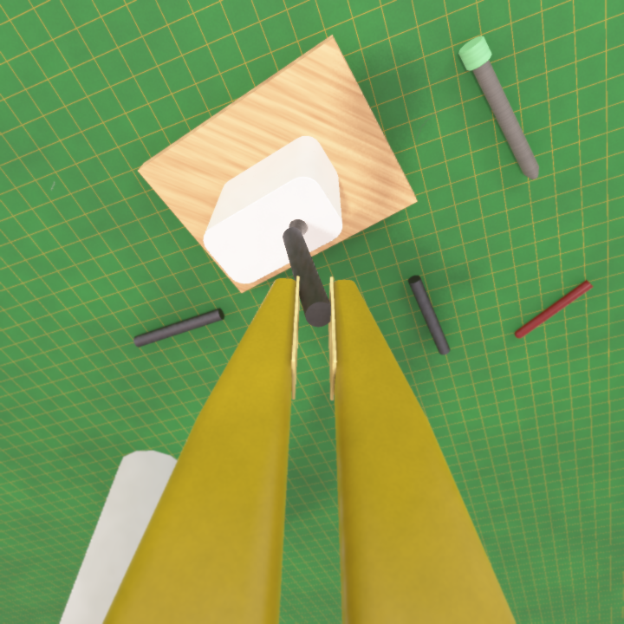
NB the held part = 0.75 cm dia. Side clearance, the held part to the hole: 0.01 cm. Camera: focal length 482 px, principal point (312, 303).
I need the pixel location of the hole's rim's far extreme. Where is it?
(297, 236)

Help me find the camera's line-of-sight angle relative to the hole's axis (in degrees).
28°

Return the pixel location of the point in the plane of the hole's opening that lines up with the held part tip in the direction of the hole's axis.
(294, 216)

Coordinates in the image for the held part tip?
(292, 236)

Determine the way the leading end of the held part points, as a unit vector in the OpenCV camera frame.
[-0.15, -0.46, 0.88]

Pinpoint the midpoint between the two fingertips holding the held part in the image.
(314, 295)

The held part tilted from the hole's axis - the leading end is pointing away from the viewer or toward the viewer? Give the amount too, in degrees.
Away, 10°

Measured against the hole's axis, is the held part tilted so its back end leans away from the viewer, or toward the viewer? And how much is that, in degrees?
Toward, 10°

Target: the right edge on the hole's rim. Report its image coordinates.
(307, 228)

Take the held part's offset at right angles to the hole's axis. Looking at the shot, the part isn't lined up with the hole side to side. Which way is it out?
Left

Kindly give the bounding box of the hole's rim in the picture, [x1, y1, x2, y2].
[288, 219, 307, 236]

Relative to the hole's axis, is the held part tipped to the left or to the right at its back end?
Right

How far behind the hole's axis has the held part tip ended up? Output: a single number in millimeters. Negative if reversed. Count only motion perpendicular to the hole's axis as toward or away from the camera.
-4.9

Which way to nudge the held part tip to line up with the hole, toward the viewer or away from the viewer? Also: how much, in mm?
Away, 4.9 mm

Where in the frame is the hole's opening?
(298, 228)

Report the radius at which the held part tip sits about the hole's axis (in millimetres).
5.2 mm
